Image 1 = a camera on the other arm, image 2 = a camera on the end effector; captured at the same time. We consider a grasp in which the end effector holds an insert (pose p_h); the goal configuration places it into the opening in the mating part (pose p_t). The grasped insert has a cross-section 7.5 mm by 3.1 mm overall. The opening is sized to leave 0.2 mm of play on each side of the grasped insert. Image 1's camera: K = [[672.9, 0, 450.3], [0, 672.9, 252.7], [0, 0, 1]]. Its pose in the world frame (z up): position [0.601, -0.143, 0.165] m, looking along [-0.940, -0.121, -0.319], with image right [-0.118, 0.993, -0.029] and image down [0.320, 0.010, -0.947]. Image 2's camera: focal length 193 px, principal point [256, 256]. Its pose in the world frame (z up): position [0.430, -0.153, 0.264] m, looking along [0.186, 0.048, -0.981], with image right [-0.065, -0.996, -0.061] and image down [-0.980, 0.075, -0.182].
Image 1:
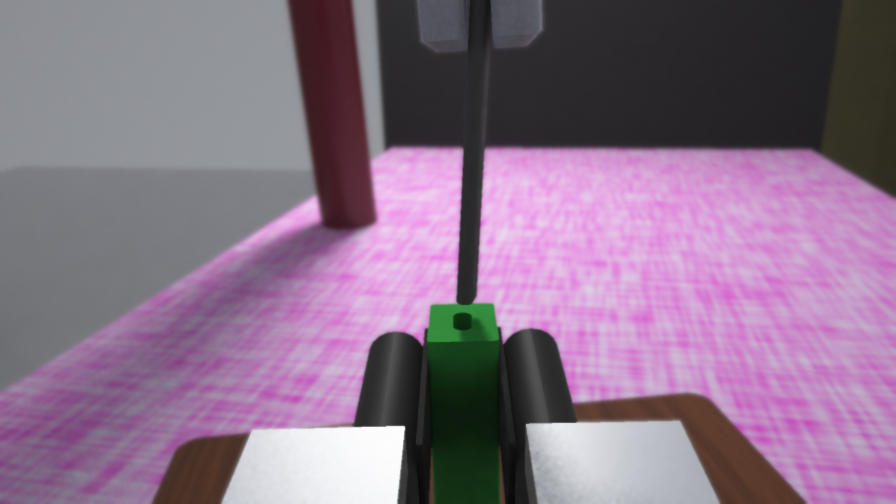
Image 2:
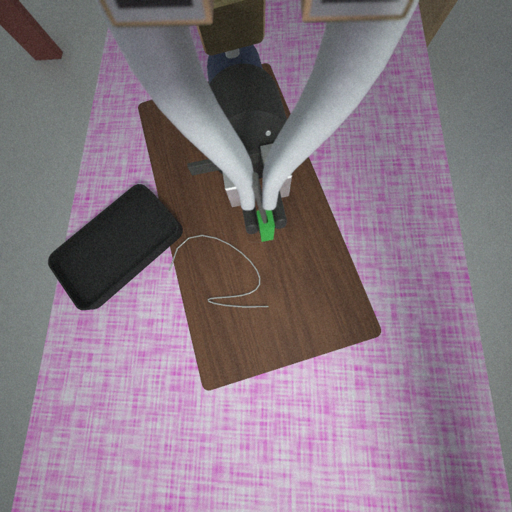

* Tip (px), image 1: [466, 299]
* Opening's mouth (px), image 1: [462, 321]
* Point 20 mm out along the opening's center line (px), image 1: [459, 215]
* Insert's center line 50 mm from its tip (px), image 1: [481, 12]
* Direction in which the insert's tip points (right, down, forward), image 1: [-0.04, 0.97, 0.22]
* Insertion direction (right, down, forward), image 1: [0.03, 0.95, 0.32]
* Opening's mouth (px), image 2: [265, 218]
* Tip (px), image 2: [264, 219]
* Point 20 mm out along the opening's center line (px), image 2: [265, 208]
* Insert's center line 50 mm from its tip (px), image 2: [258, 195]
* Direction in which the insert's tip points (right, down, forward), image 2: [0.11, 0.07, 0.99]
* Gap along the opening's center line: 3.6 mm
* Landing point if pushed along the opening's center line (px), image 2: [264, 220]
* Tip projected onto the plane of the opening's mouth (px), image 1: [467, 317]

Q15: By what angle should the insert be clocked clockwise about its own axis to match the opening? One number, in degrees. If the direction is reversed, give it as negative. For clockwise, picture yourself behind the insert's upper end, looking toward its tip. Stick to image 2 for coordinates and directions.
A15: -11

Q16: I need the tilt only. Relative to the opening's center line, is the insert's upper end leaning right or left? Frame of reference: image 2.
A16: Left

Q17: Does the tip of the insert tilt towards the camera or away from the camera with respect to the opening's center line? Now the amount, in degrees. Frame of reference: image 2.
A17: Away, 6°

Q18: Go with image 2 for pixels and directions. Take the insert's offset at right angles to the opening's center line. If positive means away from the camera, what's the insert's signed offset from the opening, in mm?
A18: -1.7 mm

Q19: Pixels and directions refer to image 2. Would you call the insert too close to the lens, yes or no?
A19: Yes
